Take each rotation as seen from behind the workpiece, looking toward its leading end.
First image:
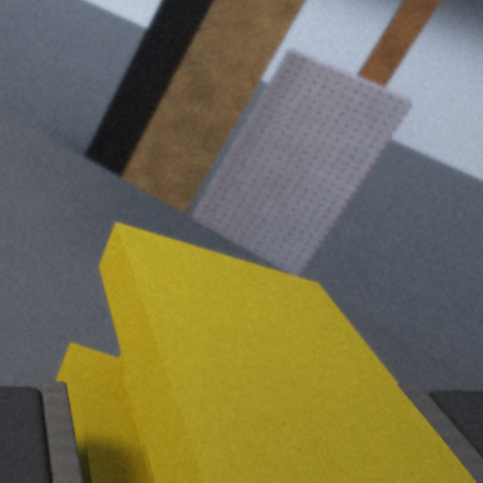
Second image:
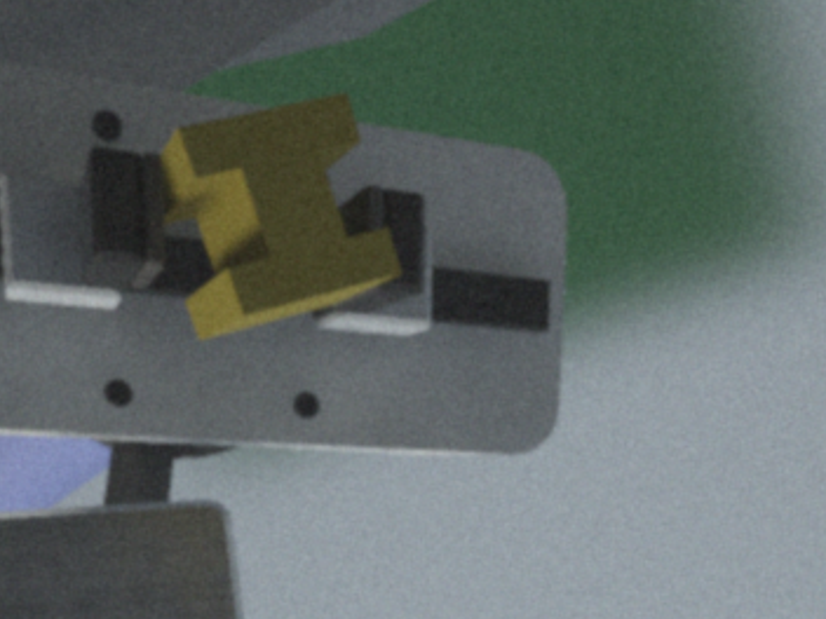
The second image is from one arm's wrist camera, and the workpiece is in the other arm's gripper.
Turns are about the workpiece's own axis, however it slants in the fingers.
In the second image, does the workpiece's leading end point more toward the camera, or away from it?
Toward
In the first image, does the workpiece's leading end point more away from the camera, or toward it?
Away
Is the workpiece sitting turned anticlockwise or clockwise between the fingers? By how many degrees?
20° clockwise
